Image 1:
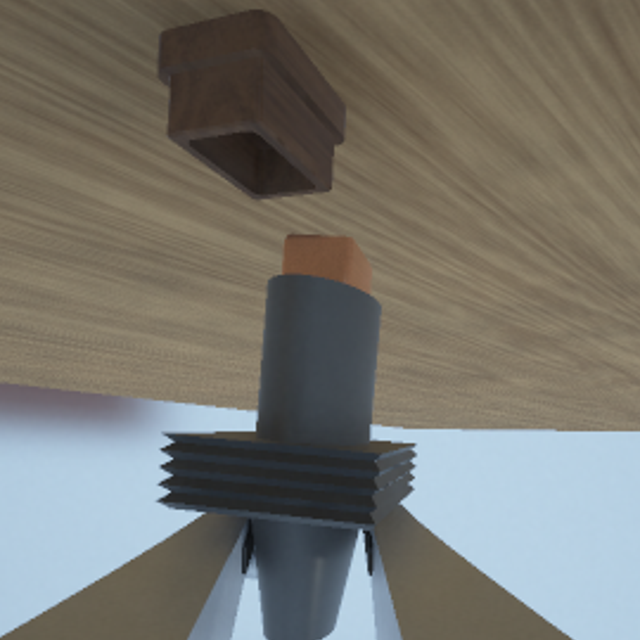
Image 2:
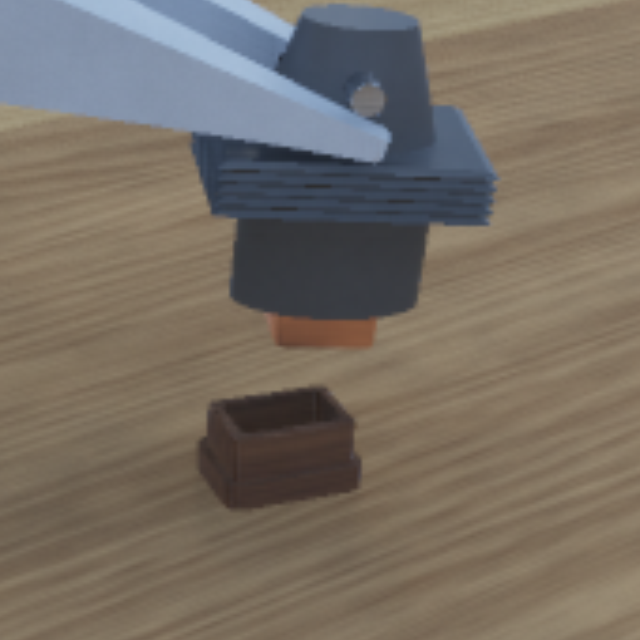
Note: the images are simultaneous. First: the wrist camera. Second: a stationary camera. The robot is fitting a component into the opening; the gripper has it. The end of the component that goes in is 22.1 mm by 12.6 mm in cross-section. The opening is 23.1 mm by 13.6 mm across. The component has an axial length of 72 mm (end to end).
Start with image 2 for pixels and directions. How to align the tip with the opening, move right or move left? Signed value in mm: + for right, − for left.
-7.1
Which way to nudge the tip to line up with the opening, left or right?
left
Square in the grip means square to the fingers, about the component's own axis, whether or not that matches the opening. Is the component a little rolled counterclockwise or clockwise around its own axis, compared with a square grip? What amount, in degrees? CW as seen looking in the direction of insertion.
counterclockwise, 13°
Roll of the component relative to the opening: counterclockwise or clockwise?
clockwise
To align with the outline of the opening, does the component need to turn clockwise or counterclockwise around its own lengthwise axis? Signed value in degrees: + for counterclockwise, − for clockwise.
+12
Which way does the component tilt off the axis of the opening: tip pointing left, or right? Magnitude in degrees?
left, 4°
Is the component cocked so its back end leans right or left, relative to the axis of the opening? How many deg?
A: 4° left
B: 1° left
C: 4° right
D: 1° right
C
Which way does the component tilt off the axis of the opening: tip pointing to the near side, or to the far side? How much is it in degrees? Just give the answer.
far side, 2°
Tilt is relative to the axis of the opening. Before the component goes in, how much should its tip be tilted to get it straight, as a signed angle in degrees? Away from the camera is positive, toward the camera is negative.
-2°
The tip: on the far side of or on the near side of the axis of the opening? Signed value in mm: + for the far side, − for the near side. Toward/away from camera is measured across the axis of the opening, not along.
+14.0
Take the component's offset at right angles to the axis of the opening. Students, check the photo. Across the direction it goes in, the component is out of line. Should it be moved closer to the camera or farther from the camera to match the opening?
Closer
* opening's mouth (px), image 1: (255, 166)
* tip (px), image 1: (331, 251)
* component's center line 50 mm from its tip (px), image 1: (310, 512)
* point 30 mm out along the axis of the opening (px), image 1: (247, 334)
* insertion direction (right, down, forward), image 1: [0.05, -1.00, 0.01]
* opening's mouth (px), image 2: (281, 411)
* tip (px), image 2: (319, 334)
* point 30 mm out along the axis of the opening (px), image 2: (288, 284)
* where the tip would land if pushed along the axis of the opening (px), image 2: (316, 382)
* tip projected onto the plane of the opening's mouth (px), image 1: (334, 188)
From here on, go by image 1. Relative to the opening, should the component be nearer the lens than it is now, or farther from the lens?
Nearer
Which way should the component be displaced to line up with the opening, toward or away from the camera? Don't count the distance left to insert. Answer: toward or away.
toward
